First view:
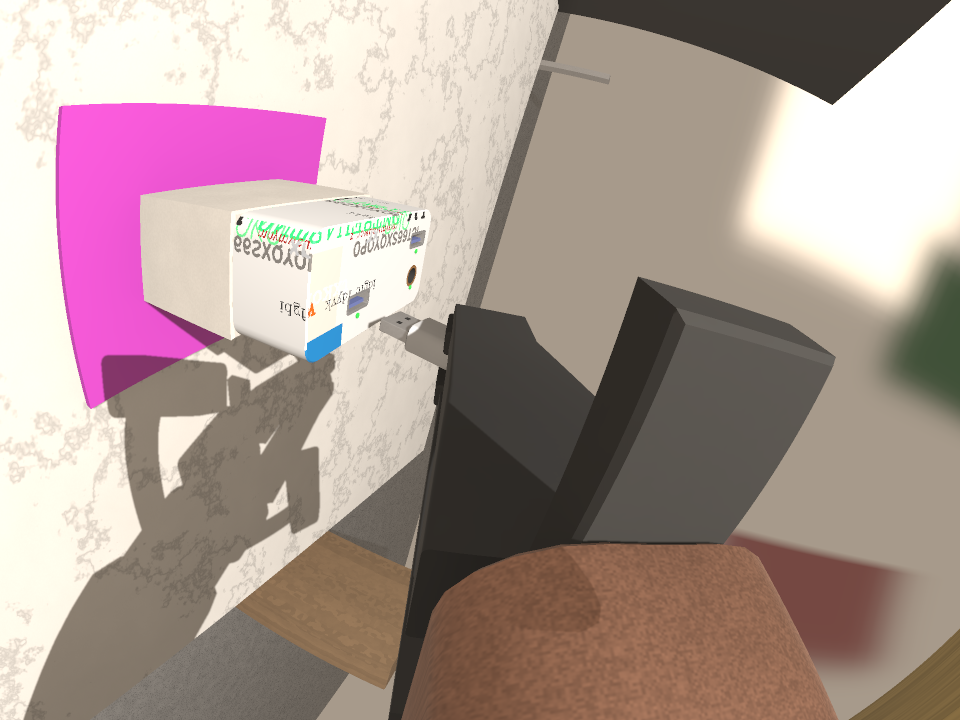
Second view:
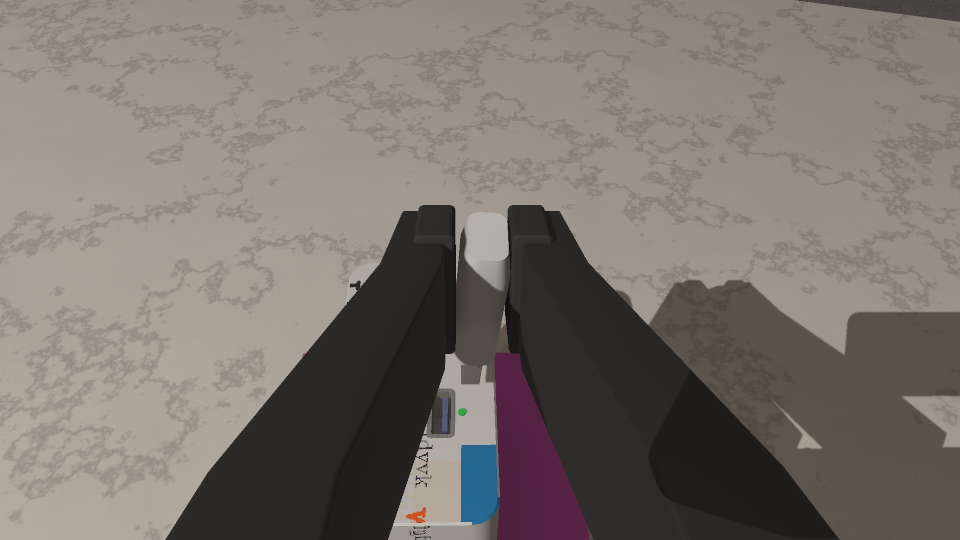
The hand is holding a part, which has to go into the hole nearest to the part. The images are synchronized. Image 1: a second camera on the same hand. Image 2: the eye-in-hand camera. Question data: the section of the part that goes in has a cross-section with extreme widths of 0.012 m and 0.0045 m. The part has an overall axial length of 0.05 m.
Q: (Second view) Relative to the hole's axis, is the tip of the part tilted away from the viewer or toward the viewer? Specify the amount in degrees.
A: away, 8°
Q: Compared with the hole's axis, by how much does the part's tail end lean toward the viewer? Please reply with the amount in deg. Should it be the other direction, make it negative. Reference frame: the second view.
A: 8
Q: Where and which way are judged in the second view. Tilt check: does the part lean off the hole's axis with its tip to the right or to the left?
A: left
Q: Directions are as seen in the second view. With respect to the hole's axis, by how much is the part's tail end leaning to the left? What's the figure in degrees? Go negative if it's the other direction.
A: -3
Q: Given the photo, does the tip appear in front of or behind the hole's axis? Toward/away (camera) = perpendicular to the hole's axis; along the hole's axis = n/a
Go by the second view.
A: behind
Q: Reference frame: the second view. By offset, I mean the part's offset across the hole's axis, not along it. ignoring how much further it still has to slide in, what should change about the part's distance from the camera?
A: make it closer
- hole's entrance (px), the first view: [358, 301]
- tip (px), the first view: [389, 320]
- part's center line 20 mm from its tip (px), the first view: [436, 342]
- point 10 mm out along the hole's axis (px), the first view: [383, 309]
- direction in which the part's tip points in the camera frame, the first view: [-0.87, -0.41, 0.26]
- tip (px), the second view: [470, 363]
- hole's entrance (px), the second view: [441, 412]
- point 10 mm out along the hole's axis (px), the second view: [440, 389]
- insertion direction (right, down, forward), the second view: [-0.01, 0.71, 0.71]
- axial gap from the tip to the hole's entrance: 9 mm
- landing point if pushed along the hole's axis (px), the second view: [470, 383]
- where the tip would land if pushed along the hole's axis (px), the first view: [369, 313]
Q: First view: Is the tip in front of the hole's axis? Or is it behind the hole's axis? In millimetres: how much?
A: behind, 11 mm
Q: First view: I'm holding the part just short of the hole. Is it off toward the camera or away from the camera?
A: It's off away from the camera.
